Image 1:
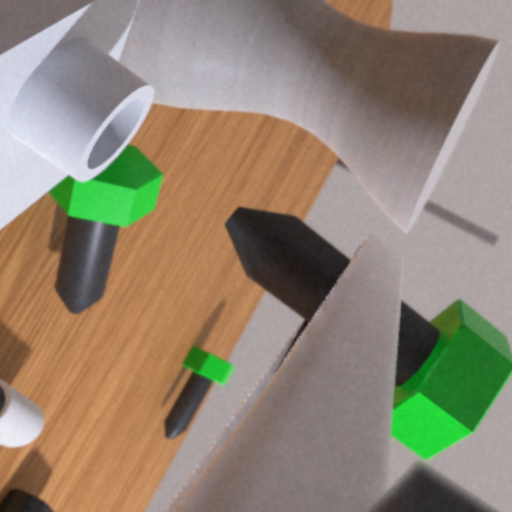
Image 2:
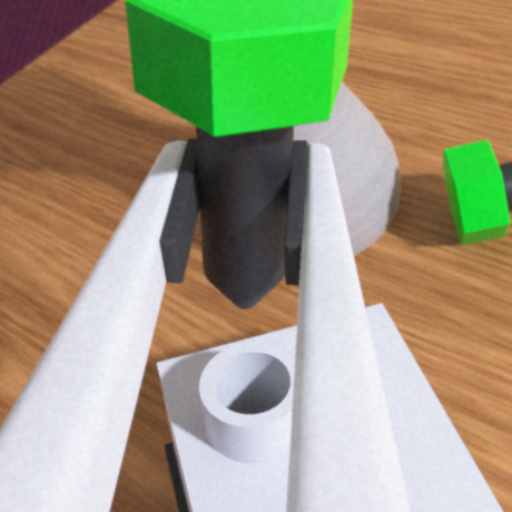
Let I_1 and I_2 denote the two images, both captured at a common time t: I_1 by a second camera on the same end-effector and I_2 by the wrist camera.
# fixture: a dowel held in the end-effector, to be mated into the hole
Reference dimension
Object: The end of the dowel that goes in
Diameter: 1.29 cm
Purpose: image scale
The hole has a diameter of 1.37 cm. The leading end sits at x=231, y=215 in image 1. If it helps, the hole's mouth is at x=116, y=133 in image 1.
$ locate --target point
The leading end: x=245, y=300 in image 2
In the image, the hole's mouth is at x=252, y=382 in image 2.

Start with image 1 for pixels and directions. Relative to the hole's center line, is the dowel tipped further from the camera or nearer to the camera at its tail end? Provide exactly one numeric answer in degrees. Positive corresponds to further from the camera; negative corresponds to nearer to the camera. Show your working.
If it were straight, the dowel would be seen about 85° from end-on
It's seen about 87° from end-on
Its tail end leans 87 - 85 = 2° further from the camera, so its leading end points nearer to the camera
So: 2
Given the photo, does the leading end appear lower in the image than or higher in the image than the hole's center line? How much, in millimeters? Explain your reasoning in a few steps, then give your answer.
Leading end at x=231, y=215, hole at x=116, y=133
Gap along the axis ≈ 20.6 mm
Pushed straight in, it lands at x=116, y=133
Its miss has a component of 0.1 px toward the top of the picture
Scale that way ≈ 6.44 px/mm
Offset = 0.1 / 6.44 = 0.0 mm
So: 0.0 mm
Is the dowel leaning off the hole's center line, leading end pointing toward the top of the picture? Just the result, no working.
Yes
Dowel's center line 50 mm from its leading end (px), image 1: x=461, y=392
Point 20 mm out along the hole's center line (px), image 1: x=228, y=213
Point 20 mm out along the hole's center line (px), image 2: x=245, y=303
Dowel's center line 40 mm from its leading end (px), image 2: x=245, y=76
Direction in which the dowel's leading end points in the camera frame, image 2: [-0.06, 0.78, 0.62]
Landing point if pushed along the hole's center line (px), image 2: x=252, y=381
